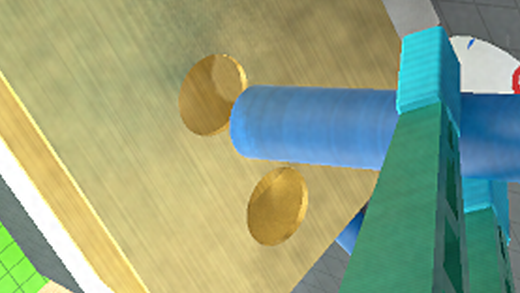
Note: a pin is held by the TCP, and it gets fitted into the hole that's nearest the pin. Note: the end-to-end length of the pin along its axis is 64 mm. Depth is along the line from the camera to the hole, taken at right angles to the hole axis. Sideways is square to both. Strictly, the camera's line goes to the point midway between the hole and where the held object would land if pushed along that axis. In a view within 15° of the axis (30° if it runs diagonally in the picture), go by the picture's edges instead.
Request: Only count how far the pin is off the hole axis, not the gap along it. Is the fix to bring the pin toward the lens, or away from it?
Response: Toward the lens, 3 mm.
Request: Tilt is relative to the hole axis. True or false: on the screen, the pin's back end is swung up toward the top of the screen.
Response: True
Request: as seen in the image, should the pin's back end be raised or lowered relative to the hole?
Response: it should be lowered.
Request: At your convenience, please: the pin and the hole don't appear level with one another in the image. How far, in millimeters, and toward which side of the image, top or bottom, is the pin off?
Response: Toward the bottom, 2 mm
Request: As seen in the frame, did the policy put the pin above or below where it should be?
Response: Below
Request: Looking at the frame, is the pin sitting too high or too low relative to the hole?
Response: Too low
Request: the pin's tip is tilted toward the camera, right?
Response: yes
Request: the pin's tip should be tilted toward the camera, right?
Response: no
